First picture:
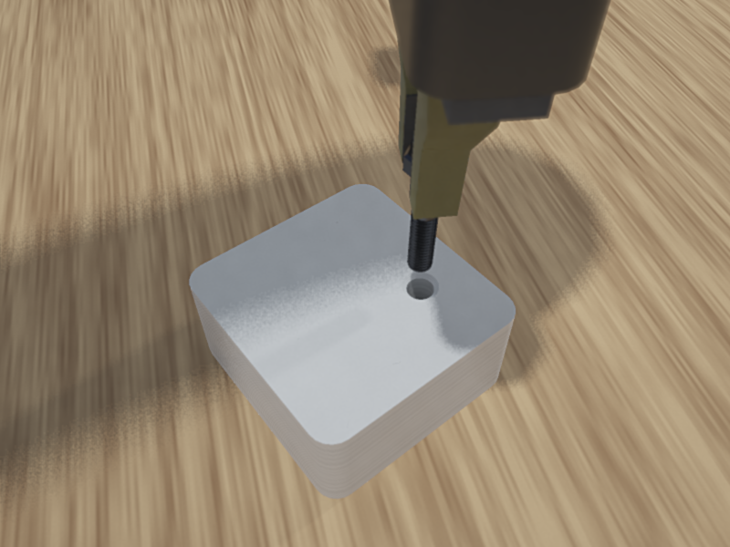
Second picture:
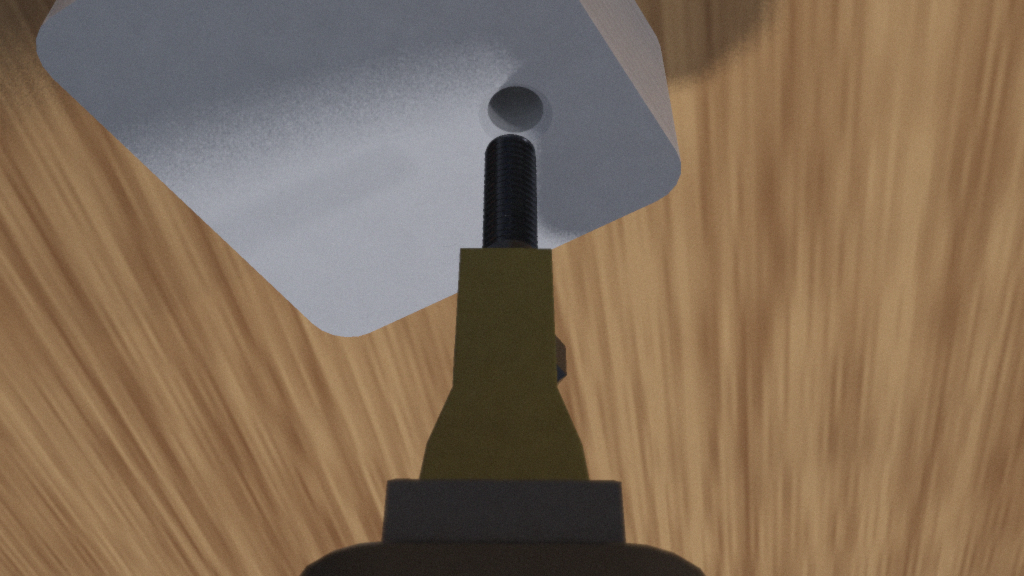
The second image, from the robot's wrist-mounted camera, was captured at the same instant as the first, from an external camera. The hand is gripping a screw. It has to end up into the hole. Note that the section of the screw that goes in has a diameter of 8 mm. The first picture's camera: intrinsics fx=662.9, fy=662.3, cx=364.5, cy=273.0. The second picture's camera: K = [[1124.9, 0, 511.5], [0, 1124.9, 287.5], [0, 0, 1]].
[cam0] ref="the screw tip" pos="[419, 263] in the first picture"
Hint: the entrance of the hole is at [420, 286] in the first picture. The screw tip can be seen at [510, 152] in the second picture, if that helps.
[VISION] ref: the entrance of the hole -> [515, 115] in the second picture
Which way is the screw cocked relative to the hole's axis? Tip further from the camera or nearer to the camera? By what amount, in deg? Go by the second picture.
nearer, 3 deg
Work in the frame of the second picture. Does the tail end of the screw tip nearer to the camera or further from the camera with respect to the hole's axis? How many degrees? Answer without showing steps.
further, 3 deg
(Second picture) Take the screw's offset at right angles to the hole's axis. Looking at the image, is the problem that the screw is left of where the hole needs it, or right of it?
It's left of it.
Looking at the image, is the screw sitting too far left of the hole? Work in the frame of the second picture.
Yes
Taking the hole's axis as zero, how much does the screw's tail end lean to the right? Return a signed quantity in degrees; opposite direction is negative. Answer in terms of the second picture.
0
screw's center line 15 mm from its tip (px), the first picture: [423, 230]
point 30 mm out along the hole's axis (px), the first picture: [426, 218]
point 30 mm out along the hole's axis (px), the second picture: [515, 238]
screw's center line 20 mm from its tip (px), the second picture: [510, 243]
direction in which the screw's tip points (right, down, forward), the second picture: [0.00, -0.72, 0.69]
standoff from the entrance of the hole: 11 mm
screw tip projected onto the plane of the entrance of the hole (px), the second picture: [510, 113]
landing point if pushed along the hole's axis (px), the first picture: [417, 285]
